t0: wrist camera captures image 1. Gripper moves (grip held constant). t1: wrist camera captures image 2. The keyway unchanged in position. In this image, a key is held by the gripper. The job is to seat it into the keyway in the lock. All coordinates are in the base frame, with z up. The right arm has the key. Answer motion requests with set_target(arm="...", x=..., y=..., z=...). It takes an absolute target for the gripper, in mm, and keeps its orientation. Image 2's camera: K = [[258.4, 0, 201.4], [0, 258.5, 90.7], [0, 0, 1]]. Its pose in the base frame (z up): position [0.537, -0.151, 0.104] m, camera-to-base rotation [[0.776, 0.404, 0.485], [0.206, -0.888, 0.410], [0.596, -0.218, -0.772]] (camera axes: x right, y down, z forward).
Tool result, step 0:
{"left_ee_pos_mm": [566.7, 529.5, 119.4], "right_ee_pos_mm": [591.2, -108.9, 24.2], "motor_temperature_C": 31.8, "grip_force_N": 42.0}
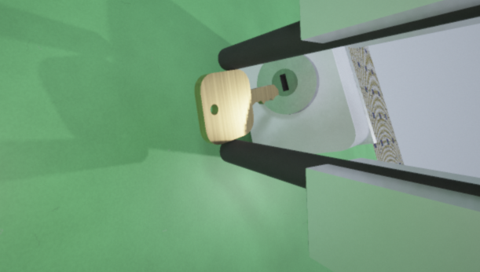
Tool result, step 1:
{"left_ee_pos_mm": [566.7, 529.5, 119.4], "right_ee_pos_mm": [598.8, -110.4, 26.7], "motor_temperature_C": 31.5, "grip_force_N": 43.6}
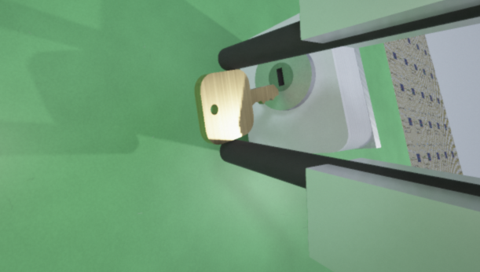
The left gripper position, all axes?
[566.7, 529.5, 119.4]
